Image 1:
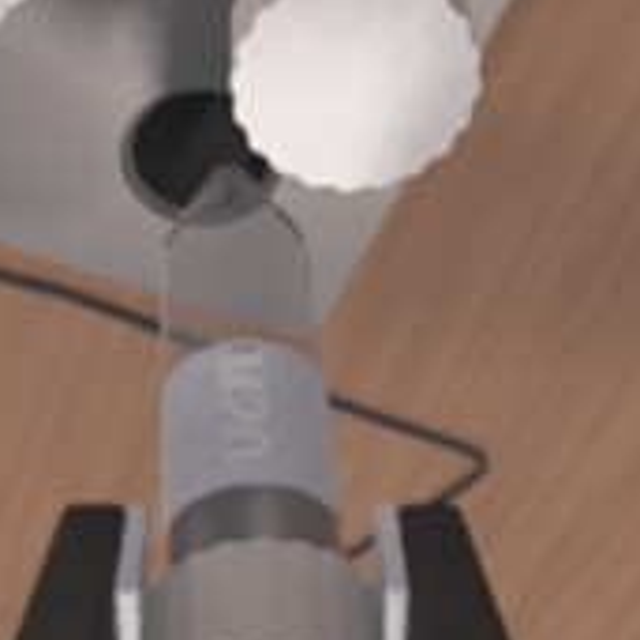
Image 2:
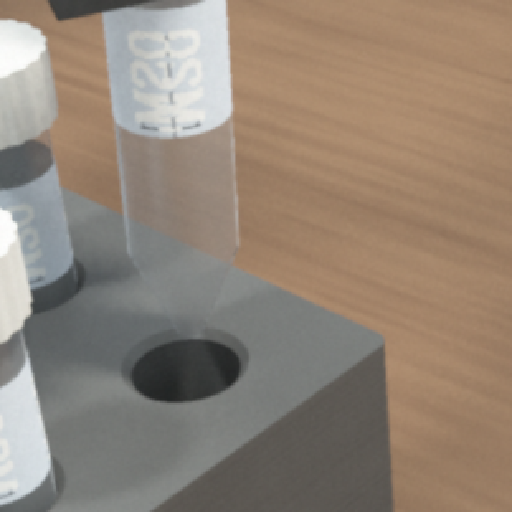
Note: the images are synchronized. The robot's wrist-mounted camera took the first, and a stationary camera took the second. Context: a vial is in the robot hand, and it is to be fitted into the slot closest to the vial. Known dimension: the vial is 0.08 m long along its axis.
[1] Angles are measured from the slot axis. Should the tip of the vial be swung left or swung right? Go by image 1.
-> It should be swung right.

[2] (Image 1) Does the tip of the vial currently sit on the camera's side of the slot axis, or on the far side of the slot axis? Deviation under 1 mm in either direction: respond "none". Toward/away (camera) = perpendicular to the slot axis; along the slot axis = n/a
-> none
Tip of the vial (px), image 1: (229, 179)
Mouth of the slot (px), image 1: (201, 159)
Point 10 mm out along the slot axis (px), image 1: (200, 205)
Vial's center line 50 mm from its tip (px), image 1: (249, 475)
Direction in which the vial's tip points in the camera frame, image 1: [-0.06, -0.74, 0.67]
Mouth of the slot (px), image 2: (185, 363)
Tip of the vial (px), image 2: (190, 329)
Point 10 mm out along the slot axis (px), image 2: (177, 313)
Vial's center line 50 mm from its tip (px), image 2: (167, 42)
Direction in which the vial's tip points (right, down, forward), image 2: [0.01, 0.78, 0.63]
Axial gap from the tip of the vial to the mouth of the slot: 4.4 mm
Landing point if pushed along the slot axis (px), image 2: (193, 351)
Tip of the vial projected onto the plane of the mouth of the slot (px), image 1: (229, 159)

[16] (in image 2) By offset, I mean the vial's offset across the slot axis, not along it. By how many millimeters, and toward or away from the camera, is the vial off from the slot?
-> 3.1 mm away from the camera.

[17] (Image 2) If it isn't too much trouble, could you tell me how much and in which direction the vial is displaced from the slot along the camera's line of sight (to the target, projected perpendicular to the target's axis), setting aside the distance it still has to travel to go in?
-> 3.1 mm away from the camera
